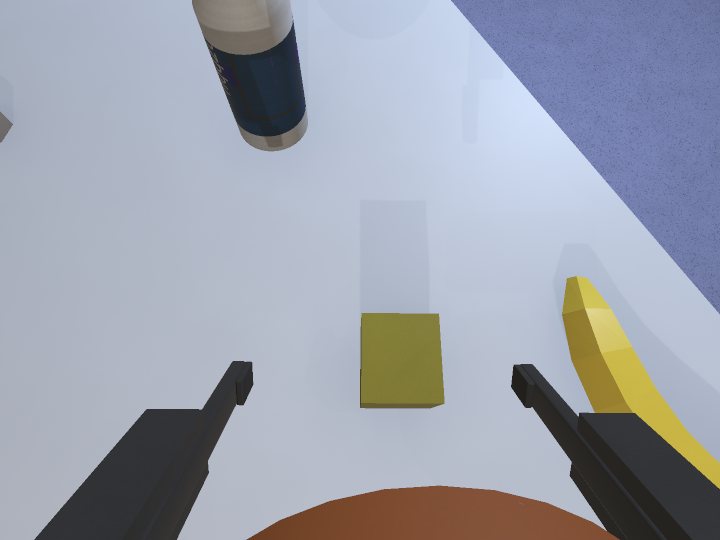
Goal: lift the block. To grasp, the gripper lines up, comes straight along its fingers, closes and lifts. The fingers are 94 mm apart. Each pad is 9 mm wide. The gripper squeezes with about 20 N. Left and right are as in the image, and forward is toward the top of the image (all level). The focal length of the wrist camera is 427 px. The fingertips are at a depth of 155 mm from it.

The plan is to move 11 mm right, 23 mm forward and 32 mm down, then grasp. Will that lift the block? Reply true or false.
false

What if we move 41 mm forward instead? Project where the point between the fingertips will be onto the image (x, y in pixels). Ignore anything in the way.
(380, 267)

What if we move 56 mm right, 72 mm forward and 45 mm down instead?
(481, 245)

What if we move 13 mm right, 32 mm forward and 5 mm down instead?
(411, 294)

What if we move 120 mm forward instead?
(377, 110)

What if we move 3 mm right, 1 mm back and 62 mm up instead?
(412, 342)

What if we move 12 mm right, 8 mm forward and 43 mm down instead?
(403, 367)

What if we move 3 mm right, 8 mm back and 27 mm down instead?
(386, 401)

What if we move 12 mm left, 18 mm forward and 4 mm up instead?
(350, 323)
